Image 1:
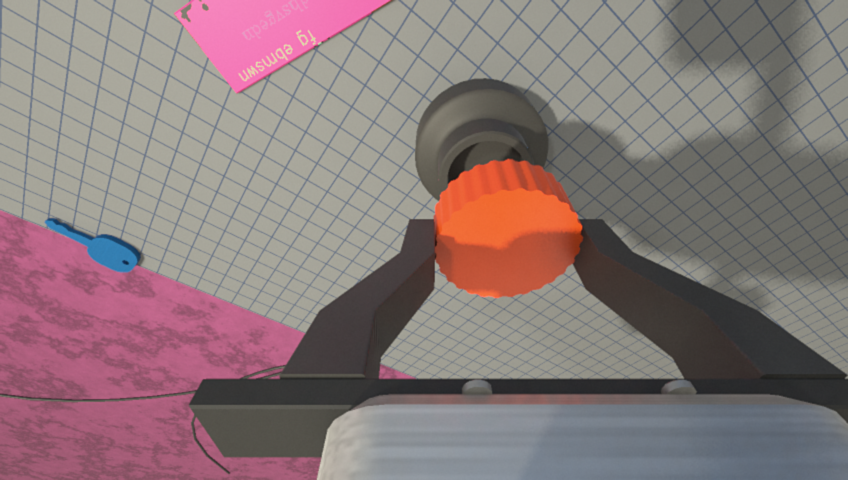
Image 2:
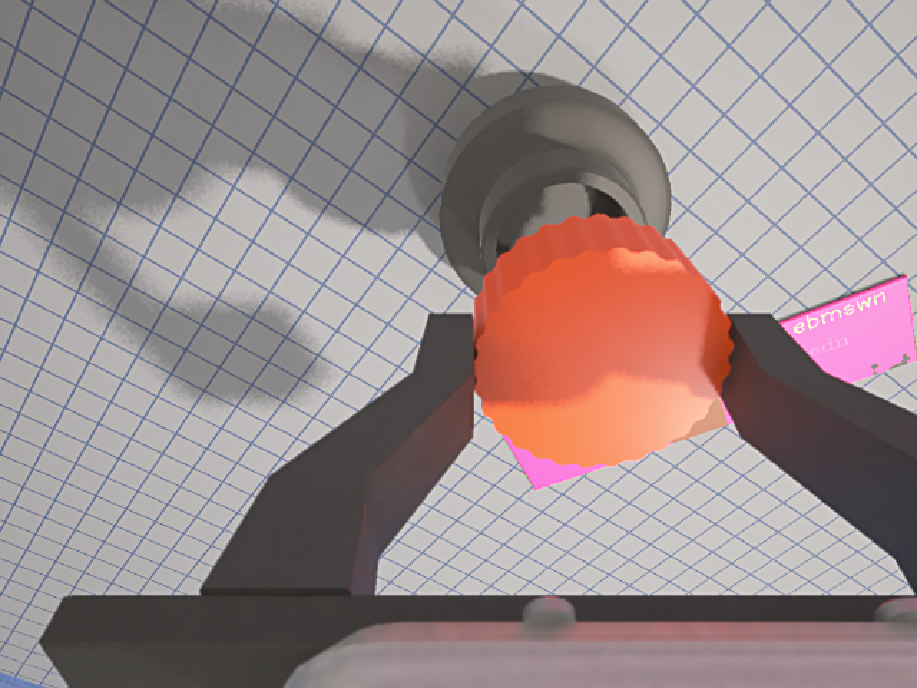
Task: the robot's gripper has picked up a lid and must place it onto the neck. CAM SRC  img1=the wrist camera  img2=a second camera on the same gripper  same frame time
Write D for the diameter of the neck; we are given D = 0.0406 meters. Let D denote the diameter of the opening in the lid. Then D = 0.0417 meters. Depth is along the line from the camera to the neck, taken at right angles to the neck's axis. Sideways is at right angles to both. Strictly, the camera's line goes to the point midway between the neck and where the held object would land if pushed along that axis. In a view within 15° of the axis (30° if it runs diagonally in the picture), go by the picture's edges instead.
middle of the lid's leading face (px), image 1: [499, 218]
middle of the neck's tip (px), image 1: [486, 178]
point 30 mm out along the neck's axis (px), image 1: [497, 218]
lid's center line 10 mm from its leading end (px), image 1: [503, 236]
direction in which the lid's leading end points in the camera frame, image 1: [0.00, -0.65, 0.76]
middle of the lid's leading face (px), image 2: [585, 324]
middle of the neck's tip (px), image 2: [564, 250]
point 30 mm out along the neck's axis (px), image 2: [585, 312]
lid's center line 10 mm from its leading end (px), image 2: [594, 350]
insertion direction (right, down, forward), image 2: [0.00, -0.54, 0.84]
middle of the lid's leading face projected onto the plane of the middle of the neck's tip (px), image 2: [563, 256]
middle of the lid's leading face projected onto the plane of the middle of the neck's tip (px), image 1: [487, 174]
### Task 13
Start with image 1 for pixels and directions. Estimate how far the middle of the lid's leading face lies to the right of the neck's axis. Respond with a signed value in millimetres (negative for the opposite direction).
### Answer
0.6
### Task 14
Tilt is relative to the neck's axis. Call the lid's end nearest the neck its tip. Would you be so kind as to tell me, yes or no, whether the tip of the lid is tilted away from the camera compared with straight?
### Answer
No
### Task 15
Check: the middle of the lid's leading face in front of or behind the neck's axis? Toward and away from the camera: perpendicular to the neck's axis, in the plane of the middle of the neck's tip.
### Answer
in front
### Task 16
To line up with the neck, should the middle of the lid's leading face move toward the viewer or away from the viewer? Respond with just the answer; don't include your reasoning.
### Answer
away
